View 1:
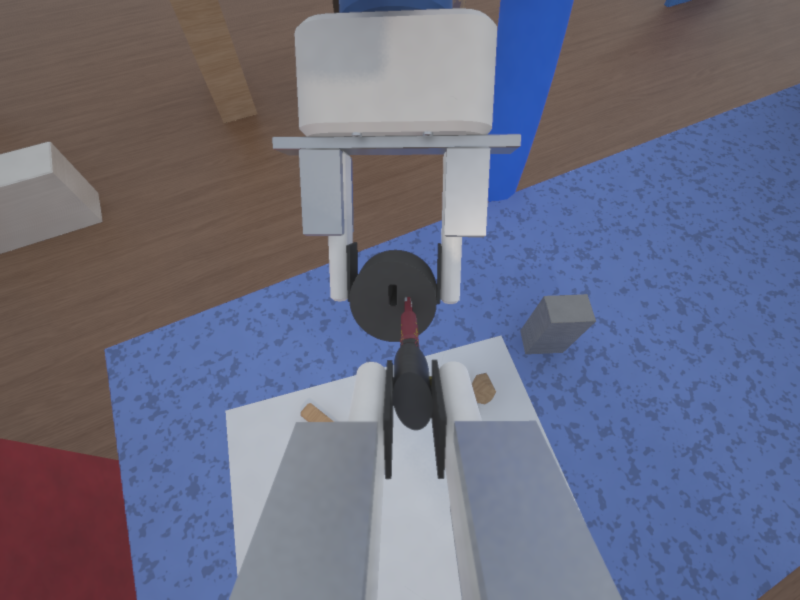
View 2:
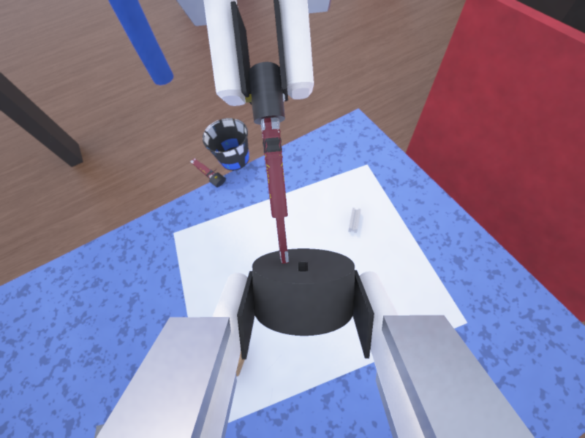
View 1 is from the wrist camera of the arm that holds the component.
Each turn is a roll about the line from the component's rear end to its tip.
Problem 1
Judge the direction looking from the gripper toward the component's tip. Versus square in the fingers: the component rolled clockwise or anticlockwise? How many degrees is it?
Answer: 8.0° anticlockwise

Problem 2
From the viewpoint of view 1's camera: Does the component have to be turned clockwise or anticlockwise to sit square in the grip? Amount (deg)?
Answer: 8.0° clockwise
